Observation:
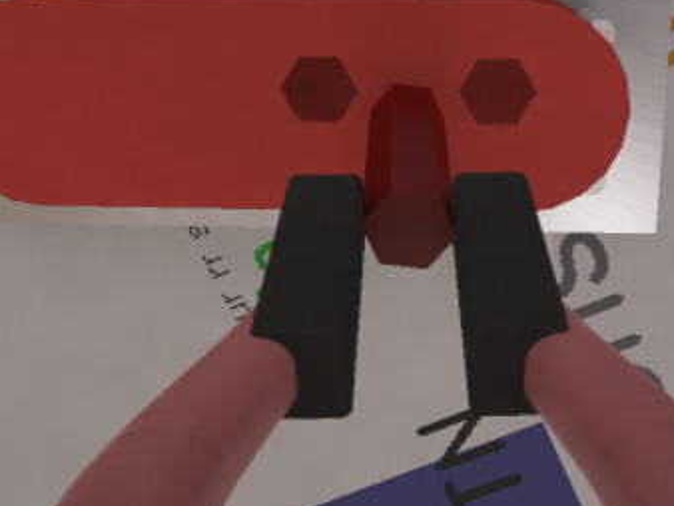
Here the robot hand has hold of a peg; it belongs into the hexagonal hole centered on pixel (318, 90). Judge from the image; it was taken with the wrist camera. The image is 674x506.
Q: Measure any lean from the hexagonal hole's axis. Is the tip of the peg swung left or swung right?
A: It's swung left.
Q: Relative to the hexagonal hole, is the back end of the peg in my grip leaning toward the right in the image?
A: Yes
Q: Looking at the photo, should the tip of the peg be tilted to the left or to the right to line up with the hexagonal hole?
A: To the right.
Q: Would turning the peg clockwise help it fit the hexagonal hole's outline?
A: No.
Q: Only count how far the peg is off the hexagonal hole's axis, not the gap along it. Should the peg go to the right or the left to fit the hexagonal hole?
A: It should go to the left.
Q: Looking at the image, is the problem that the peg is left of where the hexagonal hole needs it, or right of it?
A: It's right of it.
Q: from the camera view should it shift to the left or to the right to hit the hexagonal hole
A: to the left
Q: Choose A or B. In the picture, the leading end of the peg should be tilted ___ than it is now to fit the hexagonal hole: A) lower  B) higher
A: A
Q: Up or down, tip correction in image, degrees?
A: Down 10°
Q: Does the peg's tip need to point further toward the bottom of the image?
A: Yes
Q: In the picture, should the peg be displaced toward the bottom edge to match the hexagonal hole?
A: No
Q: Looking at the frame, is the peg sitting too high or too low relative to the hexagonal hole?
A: Too low
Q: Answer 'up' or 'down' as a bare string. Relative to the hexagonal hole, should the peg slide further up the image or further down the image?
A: up
